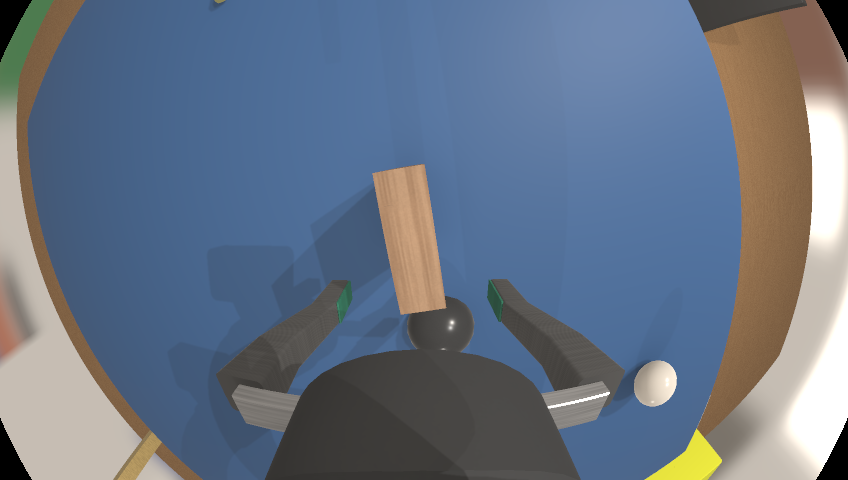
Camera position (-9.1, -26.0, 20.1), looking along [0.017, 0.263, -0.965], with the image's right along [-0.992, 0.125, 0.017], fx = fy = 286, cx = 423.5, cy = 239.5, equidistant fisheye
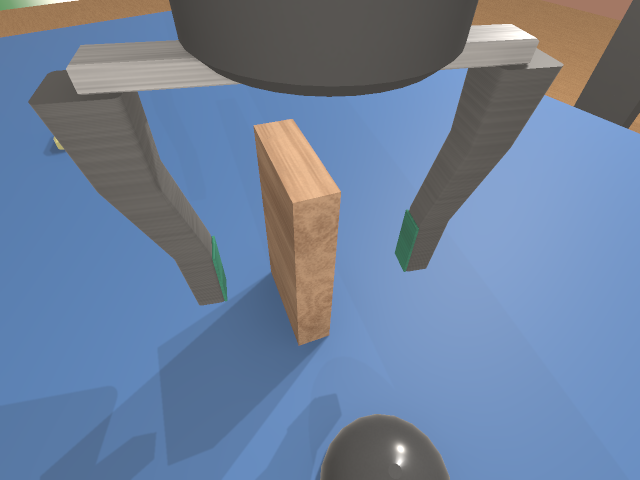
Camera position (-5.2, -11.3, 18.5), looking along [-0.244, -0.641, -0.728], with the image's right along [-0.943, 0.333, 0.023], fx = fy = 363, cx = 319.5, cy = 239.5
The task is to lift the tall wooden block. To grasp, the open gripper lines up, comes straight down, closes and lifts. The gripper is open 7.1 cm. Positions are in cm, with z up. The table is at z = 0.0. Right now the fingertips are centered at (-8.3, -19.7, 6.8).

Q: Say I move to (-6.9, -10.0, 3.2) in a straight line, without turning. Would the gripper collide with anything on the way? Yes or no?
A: No
